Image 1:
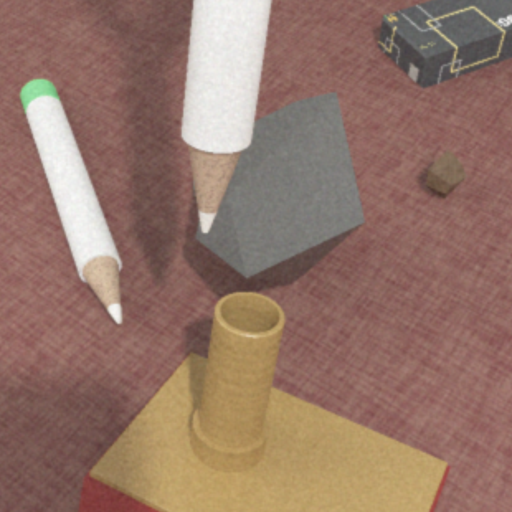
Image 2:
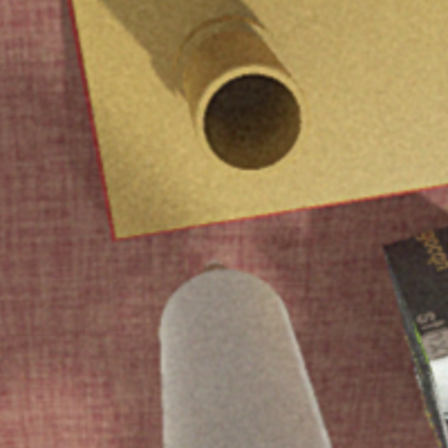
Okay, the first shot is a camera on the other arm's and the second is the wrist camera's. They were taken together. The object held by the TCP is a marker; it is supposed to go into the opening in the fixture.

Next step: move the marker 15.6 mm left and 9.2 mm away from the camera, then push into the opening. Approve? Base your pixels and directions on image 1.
No. That move goes the wrong way. Move the marker 15.6 mm right and 9.2 mm away from the camera. Then guide it straight in.
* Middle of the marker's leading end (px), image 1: (205, 231)
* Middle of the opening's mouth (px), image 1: (250, 313)
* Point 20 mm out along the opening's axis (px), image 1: (259, 257)
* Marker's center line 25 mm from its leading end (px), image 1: (215, 146)
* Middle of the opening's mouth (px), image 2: (252, 122)
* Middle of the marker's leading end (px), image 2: (213, 264)
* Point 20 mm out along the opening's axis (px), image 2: (264, 147)
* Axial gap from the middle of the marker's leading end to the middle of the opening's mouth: 32.0 mm
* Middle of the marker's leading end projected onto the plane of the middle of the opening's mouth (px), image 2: (201, 208)
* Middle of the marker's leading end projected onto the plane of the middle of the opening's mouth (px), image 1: (193, 324)
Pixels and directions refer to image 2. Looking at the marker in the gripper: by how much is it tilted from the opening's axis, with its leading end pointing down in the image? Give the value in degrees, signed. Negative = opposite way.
0
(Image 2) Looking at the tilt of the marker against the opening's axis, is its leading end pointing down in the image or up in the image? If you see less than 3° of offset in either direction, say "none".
none
